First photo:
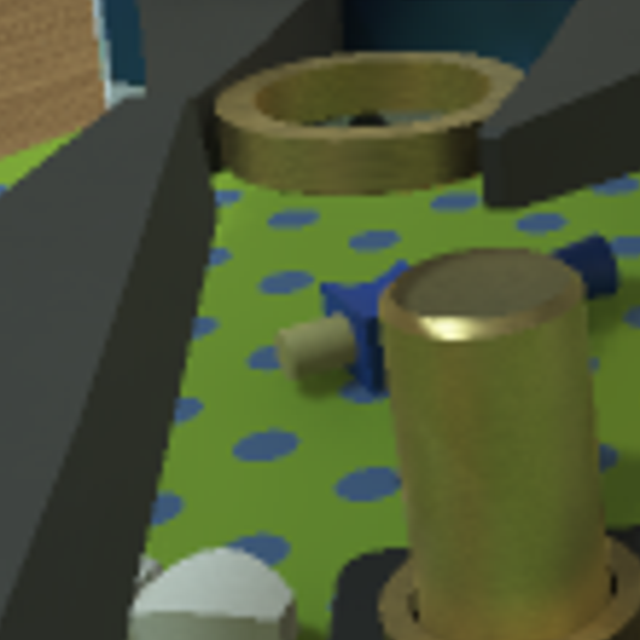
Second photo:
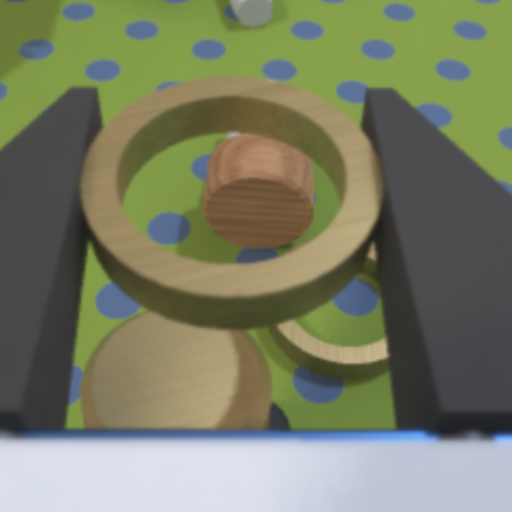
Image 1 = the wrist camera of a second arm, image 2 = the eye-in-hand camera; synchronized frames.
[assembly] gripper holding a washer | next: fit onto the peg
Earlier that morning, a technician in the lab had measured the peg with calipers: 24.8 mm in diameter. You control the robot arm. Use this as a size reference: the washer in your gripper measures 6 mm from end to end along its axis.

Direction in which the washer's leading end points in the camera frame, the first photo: [0.03, 0.93, 0.36]
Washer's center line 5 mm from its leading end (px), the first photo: (374, 103)
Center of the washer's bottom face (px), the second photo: (231, 208)
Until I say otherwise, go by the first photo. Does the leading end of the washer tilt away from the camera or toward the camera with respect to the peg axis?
Toward
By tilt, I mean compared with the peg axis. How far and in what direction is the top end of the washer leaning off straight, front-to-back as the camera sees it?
2° away from the camera
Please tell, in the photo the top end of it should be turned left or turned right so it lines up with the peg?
left
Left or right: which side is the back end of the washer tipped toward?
Right
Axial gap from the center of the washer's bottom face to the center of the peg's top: 21.0 mm
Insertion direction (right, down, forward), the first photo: [0.06, 0.92, 0.39]
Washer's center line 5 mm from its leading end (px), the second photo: (231, 180)
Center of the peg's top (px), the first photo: (479, 282)
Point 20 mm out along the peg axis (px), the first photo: (462, 126)
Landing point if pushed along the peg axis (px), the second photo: (227, 314)
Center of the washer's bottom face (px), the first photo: (378, 146)
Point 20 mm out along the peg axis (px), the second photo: (172, 278)
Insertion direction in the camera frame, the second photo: [-0.02, 0.74, 0.67]
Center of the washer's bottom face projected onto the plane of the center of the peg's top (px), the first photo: (399, 314)
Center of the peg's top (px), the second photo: (176, 377)
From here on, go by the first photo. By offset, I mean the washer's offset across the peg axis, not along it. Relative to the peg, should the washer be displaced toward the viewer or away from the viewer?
Away from the viewer
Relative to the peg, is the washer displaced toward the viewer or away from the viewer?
Toward the viewer
